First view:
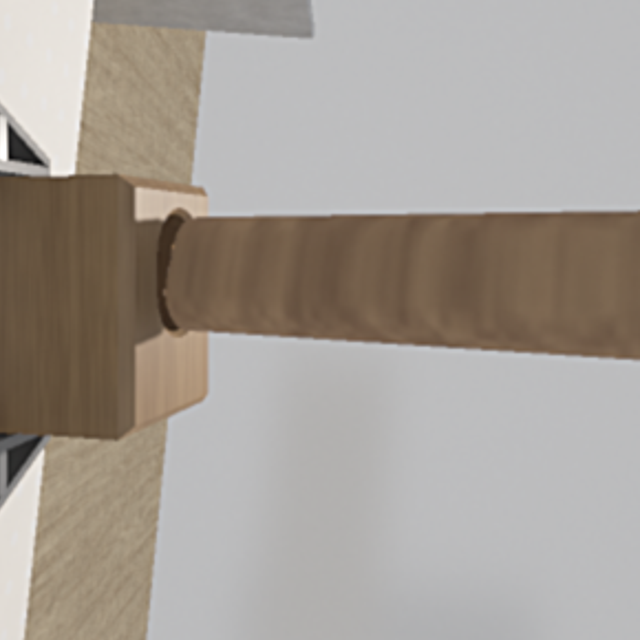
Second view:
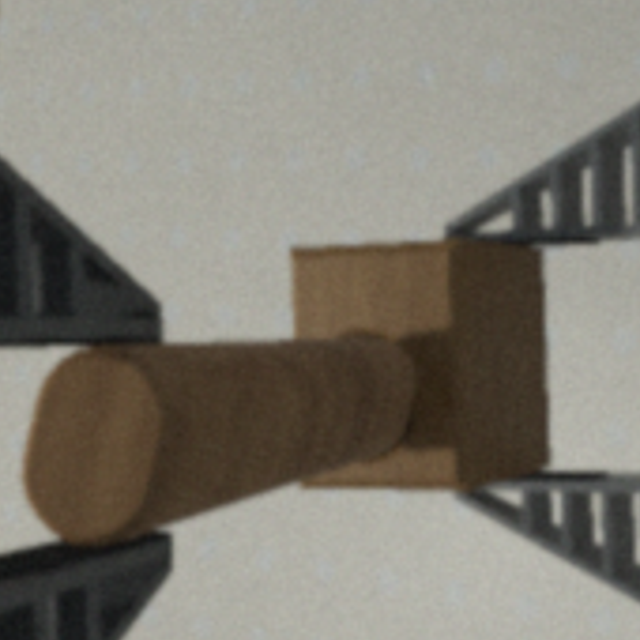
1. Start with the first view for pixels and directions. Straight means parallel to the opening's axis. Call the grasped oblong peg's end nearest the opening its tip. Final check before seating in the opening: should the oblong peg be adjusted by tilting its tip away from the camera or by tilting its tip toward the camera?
It should be adjusted by tilting its tip 12° toward the camera.

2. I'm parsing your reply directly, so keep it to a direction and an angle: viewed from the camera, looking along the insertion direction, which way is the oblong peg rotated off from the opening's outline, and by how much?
clockwise 16°

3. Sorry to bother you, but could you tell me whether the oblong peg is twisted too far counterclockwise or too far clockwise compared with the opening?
Clockwise

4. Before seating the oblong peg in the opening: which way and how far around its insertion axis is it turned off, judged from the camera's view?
clockwise 16°

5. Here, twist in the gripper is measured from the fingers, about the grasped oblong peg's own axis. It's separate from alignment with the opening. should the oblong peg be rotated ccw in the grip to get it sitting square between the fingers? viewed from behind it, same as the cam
yes

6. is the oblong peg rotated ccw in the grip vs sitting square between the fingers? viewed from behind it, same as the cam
no

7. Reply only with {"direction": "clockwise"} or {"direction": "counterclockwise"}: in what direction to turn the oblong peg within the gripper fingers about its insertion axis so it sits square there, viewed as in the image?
{"direction": "counterclockwise"}

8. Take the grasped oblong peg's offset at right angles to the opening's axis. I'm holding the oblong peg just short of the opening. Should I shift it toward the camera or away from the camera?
I should shift it away from the camera.

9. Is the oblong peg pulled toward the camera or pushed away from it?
pulled

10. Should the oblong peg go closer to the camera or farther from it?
Farther
